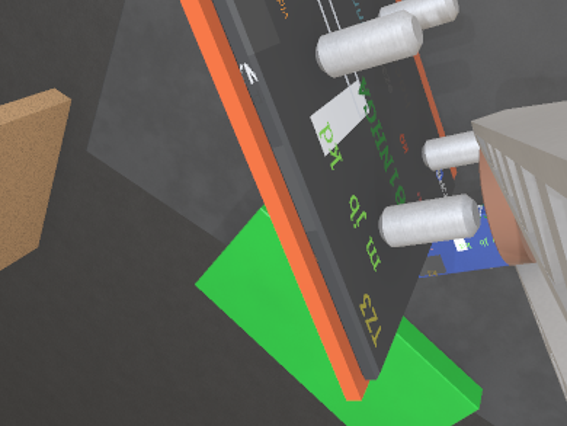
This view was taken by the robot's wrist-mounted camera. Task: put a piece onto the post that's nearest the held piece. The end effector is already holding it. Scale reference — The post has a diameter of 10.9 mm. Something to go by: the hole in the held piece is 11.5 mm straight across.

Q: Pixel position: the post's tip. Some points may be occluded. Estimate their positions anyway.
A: (476, 214)
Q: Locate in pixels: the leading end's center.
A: (498, 199)
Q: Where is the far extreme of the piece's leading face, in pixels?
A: (511, 197)
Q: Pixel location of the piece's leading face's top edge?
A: (486, 136)
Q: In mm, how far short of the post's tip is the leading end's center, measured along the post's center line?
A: 5.6 mm
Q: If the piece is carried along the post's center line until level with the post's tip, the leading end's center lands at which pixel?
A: (477, 202)
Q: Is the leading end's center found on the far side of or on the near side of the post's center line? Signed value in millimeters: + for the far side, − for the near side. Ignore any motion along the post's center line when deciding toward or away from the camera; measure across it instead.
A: 3.3
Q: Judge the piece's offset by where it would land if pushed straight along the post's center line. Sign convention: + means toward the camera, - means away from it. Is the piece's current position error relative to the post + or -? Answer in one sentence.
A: The error is -.
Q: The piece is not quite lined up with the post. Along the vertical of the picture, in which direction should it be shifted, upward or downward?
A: Downward
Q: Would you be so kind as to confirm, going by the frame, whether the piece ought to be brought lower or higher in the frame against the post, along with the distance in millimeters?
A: Lower, 2.8 mm
